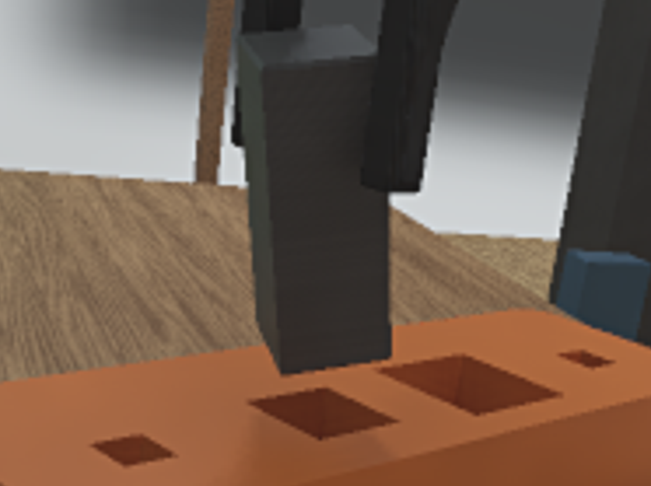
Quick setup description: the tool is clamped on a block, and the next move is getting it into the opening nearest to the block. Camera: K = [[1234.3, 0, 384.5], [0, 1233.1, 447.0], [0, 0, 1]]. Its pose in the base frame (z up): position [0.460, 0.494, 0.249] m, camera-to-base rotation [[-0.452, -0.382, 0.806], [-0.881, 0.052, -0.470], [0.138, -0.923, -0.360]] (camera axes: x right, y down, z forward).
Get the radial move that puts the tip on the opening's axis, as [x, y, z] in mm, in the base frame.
[-1.5, -1.2, 0.0]

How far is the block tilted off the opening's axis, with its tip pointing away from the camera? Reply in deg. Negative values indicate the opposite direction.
12

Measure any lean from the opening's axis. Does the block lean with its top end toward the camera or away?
toward

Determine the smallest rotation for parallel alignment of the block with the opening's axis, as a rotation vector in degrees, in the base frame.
[13, 7, 0]

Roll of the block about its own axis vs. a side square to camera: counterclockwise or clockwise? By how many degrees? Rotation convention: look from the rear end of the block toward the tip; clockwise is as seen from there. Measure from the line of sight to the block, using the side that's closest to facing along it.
counterclockwise, 13 deg

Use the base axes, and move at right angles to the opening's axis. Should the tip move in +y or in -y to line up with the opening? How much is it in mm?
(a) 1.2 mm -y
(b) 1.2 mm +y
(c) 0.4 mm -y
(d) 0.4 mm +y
a

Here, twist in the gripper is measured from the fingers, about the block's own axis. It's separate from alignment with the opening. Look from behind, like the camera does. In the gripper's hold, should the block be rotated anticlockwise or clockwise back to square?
It should be rotated anticlockwise by 28 degrees.

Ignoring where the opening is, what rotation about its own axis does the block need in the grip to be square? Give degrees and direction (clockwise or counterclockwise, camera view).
28° counterclockwise

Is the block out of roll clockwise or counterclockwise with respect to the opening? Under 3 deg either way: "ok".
clockwise

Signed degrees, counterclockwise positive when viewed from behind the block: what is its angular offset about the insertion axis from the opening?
-28

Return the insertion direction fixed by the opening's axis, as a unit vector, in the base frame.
[0.00, 0.00, -1.00]

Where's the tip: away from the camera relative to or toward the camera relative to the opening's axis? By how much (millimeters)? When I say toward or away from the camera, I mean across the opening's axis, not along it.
away, 0.7 mm

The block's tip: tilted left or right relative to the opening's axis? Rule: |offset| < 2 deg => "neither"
right

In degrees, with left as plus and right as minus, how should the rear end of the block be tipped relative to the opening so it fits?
-8°

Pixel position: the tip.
(322, 344)

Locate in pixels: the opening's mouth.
(322, 412)

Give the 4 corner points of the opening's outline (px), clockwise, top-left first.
(244, 401), (325, 386), (400, 422), (319, 440)

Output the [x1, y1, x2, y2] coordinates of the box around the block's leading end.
[261, 315, 385, 376]

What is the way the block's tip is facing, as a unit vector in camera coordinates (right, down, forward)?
[0.01, 0.84, 0.54]

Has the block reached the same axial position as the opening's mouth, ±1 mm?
no

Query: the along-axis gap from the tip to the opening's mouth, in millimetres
13.9 mm

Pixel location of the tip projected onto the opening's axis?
(331, 346)

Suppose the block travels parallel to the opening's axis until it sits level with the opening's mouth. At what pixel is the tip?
(314, 409)
